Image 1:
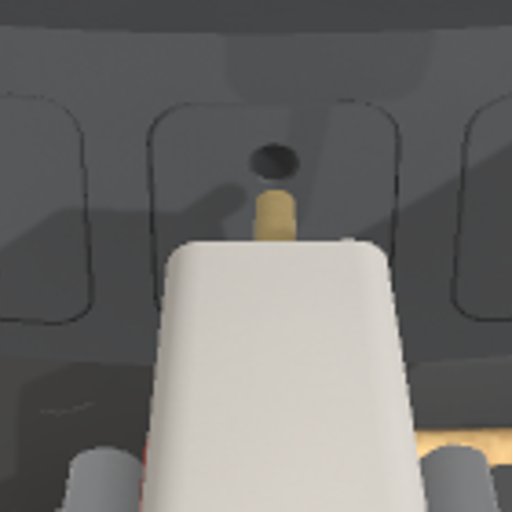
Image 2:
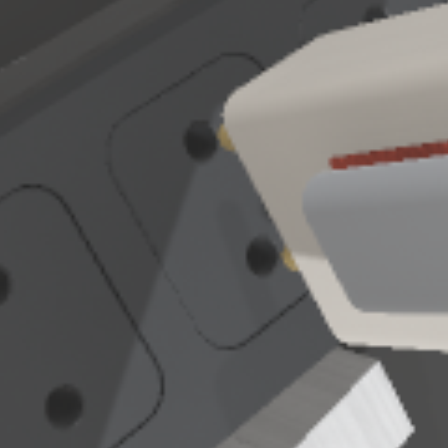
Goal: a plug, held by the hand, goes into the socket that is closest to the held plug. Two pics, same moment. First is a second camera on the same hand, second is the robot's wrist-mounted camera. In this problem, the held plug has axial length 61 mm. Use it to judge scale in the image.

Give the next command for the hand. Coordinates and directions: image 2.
It's lined up and straight, so guide it straight in.
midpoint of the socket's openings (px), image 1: (273, 225)
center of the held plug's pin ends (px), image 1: (274, 264)
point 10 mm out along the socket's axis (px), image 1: (274, 273)
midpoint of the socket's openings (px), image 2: (233, 199)
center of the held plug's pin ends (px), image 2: (262, 196)
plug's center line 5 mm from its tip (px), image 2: (282, 194)
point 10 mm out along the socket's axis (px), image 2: (271, 196)
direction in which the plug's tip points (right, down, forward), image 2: [-0.58, 0.00, 0.82]
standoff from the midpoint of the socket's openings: 8 mm
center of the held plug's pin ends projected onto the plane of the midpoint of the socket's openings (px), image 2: (232, 198)
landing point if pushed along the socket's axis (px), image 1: (273, 226)

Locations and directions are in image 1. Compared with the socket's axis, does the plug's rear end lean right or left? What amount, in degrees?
0 degrees
